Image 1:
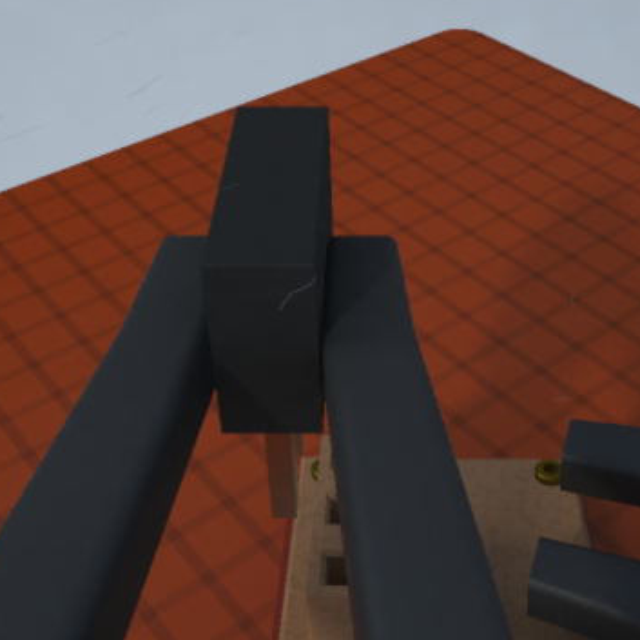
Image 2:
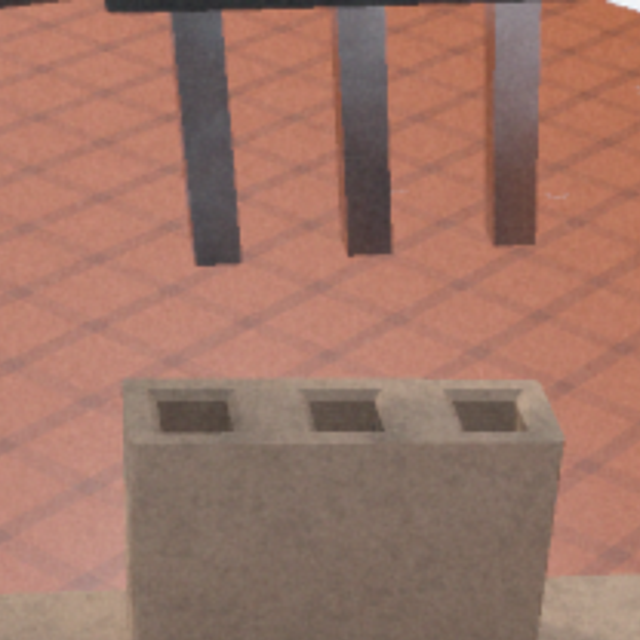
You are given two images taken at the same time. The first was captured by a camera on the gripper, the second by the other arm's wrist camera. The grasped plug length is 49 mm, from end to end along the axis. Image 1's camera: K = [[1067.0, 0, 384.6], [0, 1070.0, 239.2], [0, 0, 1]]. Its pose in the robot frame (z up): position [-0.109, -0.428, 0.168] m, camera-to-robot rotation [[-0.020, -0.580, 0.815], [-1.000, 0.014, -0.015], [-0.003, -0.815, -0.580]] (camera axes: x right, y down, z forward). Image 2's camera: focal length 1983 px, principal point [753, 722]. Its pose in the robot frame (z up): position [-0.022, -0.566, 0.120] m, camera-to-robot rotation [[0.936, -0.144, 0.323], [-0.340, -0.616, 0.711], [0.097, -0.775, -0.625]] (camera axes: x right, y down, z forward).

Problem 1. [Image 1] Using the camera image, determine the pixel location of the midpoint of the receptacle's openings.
[347, 508]
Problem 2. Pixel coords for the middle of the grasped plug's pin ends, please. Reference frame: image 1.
[291, 446]
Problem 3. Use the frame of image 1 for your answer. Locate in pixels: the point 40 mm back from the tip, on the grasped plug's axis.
[275, 236]
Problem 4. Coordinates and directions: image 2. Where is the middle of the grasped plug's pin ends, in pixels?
[366, 245]
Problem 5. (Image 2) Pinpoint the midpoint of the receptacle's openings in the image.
[347, 410]
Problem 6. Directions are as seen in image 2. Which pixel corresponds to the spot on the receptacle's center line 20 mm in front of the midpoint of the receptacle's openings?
[360, 179]
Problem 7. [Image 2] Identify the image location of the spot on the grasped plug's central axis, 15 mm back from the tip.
[359, 66]
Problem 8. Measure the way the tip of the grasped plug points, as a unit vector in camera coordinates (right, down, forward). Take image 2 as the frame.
[-0.09, 0.77, 0.63]
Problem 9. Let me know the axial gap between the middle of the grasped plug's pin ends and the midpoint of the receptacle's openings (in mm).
10.5 mm
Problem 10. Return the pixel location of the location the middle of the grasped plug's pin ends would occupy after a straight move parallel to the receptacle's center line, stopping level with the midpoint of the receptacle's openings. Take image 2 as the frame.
[359, 359]
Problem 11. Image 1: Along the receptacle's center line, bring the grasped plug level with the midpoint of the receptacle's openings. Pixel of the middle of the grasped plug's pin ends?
[294, 496]
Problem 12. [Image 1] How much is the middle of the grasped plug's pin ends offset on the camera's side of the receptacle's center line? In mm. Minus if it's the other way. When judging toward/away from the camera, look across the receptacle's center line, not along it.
-3.2
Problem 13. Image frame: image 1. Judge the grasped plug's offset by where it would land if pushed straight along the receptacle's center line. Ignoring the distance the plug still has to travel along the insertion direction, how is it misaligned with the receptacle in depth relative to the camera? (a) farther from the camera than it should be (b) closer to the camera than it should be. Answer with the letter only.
a
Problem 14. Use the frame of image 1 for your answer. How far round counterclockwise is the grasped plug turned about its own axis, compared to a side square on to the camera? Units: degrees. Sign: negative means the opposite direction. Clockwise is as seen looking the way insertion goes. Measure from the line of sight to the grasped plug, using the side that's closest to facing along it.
-7
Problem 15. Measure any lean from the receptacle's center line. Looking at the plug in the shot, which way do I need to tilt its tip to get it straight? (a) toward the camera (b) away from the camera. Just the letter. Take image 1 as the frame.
a
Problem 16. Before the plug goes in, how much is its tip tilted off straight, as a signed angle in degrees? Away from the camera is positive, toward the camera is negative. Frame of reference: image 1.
+5°
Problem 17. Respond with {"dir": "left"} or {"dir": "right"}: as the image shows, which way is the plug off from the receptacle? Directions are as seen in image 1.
{"dir": "left"}
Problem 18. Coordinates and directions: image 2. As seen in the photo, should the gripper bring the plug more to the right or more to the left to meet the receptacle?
It should bring it more to the left.
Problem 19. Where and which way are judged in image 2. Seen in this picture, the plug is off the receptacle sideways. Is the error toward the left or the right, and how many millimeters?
Toward the right, 0.7 mm
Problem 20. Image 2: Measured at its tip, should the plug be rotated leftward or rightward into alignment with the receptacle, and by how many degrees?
Leftward, 5°
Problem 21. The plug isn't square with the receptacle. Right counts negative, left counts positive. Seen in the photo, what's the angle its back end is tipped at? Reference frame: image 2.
5°
